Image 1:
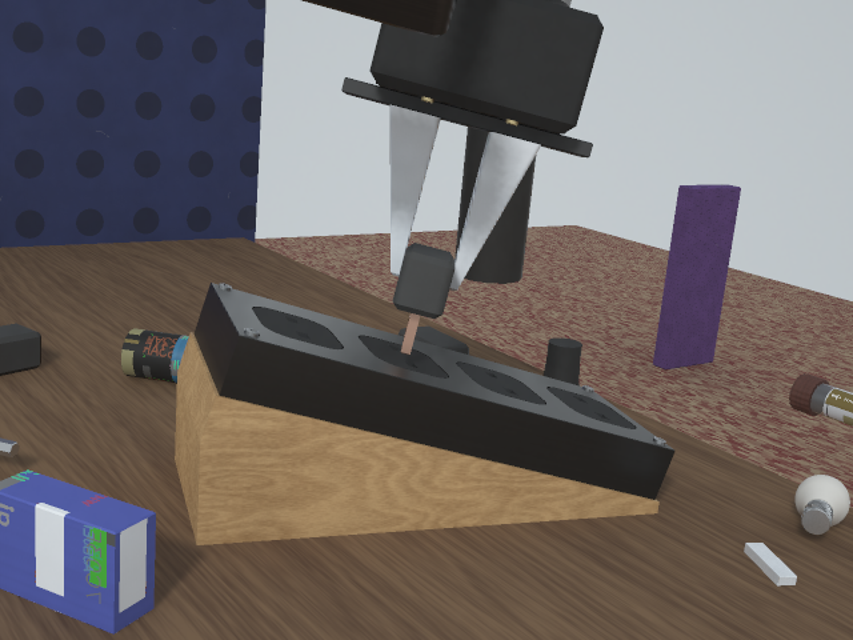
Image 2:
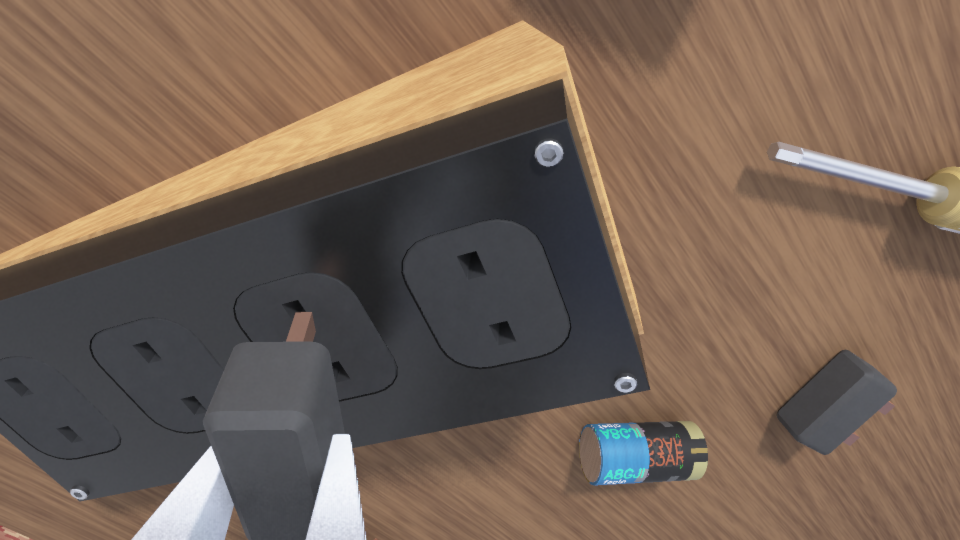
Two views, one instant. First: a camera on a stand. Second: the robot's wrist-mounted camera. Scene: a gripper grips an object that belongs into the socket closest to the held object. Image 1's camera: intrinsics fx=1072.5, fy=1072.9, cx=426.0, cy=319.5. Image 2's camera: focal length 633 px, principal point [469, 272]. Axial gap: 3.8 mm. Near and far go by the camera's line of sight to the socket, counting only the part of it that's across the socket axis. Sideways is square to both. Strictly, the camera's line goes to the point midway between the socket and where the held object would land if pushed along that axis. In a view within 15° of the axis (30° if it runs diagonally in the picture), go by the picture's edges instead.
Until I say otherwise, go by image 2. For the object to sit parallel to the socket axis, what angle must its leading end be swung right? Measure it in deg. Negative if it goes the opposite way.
5
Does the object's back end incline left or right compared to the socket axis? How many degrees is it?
5 degrees right
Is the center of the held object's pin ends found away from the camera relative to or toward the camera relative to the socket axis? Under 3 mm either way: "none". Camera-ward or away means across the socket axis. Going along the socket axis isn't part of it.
none
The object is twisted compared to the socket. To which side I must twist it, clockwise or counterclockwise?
Counterclockwise
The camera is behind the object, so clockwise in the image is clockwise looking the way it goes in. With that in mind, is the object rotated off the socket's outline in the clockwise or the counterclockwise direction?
It's rotated off in the clockwise direction.
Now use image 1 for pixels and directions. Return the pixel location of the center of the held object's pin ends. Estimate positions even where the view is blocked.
[406, 348]
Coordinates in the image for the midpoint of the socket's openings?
[403, 356]
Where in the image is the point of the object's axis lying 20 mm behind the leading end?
[418, 302]
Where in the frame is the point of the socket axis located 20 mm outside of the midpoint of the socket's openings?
[418, 312]
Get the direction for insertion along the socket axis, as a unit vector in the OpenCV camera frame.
[-0.34, 0.93, 0.16]
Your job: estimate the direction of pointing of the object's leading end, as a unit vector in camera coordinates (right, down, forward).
[-0.25, 0.95, 0.16]
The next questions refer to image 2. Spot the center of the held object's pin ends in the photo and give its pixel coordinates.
[313, 353]
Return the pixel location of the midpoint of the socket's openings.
[317, 343]
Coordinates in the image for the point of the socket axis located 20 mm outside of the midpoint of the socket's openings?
[294, 399]
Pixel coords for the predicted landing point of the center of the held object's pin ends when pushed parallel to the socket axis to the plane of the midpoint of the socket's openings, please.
[317, 343]
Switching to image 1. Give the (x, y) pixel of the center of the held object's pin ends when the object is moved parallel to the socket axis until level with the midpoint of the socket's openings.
[403, 356]
